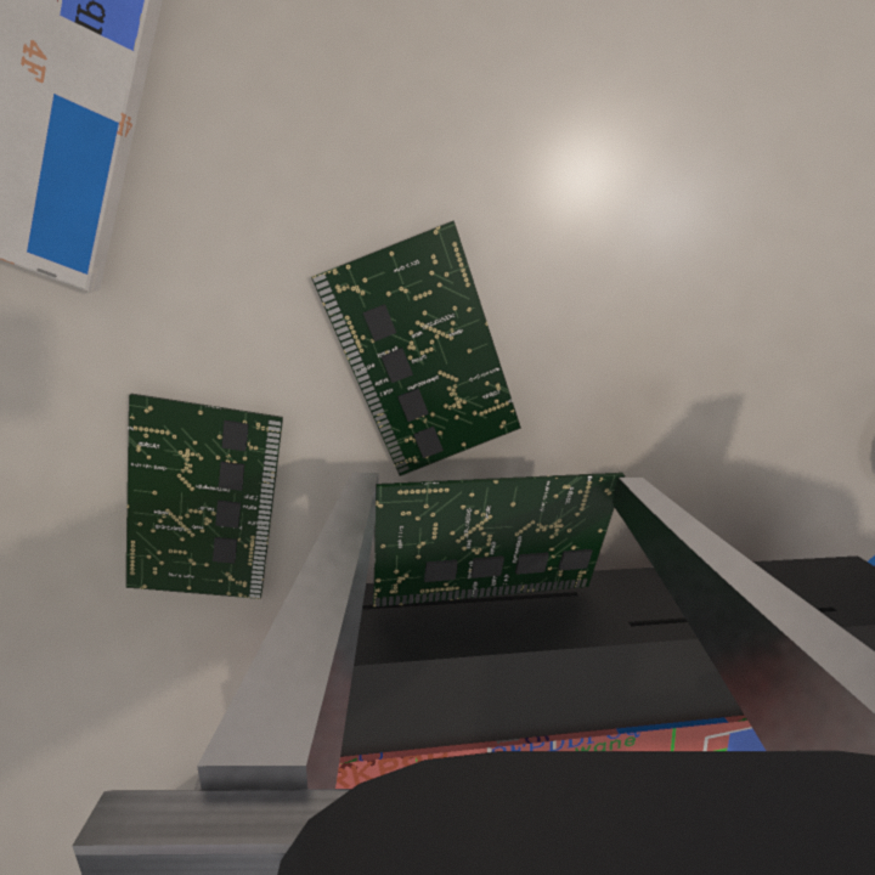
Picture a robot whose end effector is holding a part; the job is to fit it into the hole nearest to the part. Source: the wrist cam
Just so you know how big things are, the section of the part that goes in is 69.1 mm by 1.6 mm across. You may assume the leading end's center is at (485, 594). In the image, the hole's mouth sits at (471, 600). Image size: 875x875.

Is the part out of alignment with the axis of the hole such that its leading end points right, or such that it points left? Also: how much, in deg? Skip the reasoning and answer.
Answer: 4° left
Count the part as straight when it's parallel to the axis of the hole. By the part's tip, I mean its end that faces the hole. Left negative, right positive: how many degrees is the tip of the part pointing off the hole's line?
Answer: -4°
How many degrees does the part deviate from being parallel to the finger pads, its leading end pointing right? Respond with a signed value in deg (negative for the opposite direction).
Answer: -2
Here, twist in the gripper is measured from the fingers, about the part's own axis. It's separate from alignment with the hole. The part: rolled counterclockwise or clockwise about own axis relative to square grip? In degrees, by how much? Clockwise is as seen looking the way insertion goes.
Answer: 9° counterclockwise
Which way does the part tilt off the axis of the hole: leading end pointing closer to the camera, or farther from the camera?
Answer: Farther
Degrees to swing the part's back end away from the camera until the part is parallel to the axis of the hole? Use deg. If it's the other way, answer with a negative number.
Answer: 10
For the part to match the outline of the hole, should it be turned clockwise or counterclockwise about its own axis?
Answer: Clockwise
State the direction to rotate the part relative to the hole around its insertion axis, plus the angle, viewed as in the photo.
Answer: clockwise, 3°
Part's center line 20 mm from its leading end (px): (493, 547)
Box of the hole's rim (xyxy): [362, 592, 575, 609]
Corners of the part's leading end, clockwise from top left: (377, 602), (582, 583), (584, 587), (378, 607)
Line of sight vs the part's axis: 43°
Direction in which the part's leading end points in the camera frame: [-0.08, 0.85, 0.52]
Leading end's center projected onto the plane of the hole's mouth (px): (484, 601)
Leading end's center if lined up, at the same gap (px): (472, 594)
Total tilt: 11°
